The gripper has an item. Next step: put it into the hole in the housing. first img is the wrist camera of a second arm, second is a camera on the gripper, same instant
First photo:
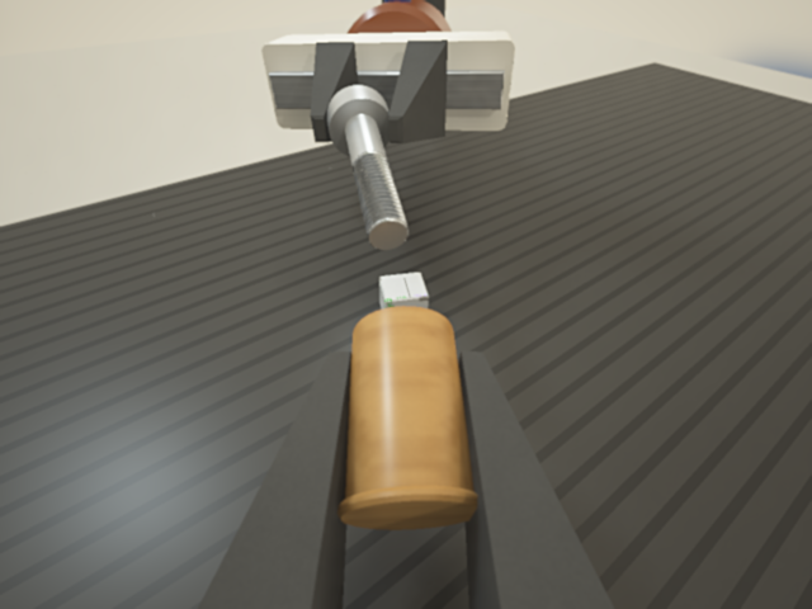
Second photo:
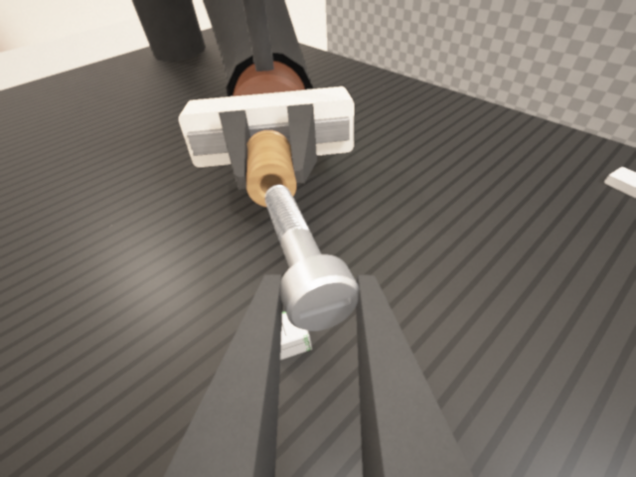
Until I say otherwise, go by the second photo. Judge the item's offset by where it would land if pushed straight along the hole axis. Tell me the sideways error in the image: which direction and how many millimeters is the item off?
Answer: Right, 2.4 mm
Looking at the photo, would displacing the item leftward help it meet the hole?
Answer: Yes
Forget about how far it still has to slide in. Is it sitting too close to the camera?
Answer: Yes
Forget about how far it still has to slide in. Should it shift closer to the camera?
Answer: No
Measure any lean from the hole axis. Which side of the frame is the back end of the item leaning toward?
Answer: Right
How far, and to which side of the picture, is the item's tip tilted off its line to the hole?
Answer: 9° to the left
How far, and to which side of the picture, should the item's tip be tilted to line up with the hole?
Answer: 9° to the right
